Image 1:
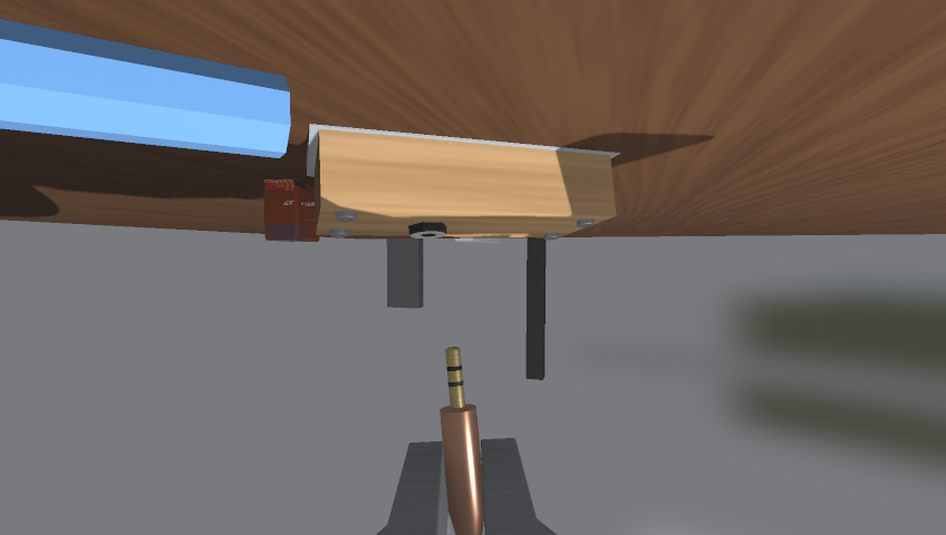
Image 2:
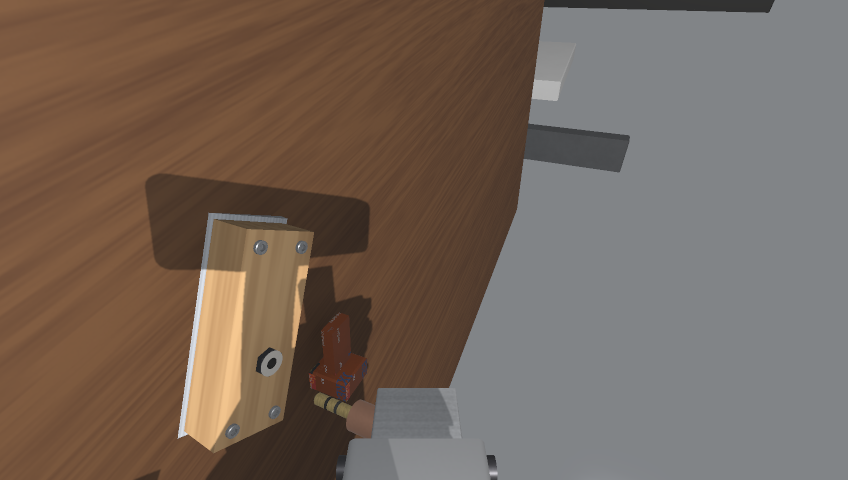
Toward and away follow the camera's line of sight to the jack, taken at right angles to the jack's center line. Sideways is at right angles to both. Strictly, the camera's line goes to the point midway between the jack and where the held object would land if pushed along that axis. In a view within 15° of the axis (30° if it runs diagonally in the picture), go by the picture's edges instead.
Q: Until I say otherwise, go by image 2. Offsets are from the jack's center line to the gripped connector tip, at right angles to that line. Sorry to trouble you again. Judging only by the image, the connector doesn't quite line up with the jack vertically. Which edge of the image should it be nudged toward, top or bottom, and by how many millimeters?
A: Top, 2.8 mm

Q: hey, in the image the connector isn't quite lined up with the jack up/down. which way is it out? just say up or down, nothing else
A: down

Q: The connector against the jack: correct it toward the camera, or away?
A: away

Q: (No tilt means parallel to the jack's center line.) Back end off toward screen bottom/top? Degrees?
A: Toward screen top, 3°

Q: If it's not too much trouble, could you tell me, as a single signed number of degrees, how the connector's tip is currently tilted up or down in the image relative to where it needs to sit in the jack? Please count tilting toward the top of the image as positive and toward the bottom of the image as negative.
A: -3°

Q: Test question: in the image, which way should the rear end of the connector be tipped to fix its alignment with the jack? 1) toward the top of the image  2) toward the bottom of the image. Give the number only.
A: 2
